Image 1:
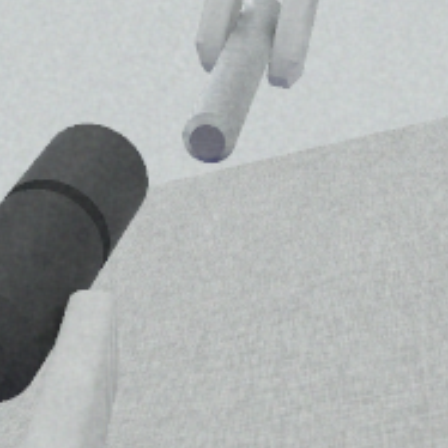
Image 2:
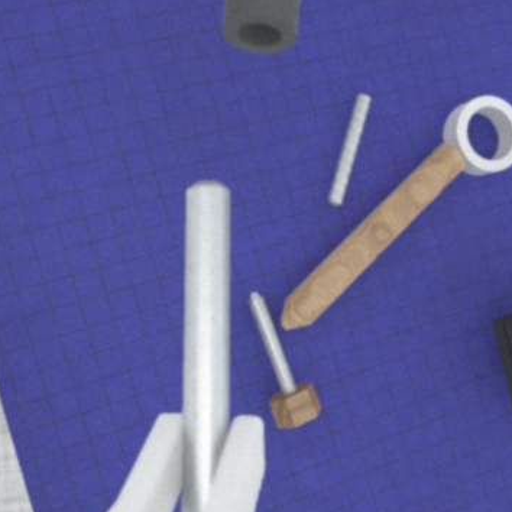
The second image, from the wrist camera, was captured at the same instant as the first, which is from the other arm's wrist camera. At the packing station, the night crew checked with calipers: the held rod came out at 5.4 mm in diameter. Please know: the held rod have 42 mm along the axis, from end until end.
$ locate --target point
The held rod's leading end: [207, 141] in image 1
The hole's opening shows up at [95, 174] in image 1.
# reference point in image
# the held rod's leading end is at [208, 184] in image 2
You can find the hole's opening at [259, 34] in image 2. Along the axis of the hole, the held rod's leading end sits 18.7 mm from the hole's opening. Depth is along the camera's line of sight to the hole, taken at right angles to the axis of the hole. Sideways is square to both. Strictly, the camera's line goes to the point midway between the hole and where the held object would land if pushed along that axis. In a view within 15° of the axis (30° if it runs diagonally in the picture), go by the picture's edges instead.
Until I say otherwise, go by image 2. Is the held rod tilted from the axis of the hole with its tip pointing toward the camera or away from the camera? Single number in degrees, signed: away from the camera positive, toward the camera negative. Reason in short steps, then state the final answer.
If it were straight, the held rod would be seen about 70° from end-on
It's seen about 73° from end-on
Its tail end leans 73 - 70 = 3° away from the camera, so its tip points toward the camera
Answer: -3
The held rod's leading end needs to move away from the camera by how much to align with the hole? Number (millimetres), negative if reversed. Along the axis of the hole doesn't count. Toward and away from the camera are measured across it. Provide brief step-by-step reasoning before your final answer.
Image 2: tip at [208, 184], hole at [259, 34]
Image 1: tip at [207, 141], hole at [95, 174]
Let g be the gap along the axis, d the offset away from image 2's camera, and s the offset to the right in image 2
s ≈ -4.6 mm
In image 2 it looks 19.0 mm out along the axis: 0.87 g + 0.49 d + 0.01 s = 19.0
In image 1 it looks 8.9 mm out along the axis: 0.54 g - 0.66 d - 0.52 s = 8.9
Solving: g = 18.8 mm, d = 5.5 mm
Answer: -5.5
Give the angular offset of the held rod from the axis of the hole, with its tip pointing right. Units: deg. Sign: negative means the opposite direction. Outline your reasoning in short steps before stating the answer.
Tip at [208, 184]
30 mm back along its center line: [206, 429]
If it were straight, that would be at [184, 428]
The difference has a component of 21.6 px right
At about 8.67 px/mm, that's 21.6 / 8.67 = 2.5 mm
Its tail end leans asin(2.5 / 30) = 5° that way, so its tip points left
Answer: -5
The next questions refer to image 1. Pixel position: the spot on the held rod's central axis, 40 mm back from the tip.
[262, 18]
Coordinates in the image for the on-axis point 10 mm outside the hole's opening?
[129, 125]
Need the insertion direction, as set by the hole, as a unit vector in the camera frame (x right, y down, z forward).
[-0.24, 0.31, -0.92]
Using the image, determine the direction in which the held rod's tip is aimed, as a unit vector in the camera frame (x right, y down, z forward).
[-0.17, 0.27, -0.95]
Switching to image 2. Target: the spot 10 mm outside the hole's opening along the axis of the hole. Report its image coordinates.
[253, 107]
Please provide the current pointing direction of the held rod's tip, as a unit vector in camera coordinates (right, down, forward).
[-0.03, -0.97, 0.23]
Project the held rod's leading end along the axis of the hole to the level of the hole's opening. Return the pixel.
[221, 51]
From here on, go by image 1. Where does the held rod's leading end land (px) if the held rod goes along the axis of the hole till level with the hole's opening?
[153, 234]
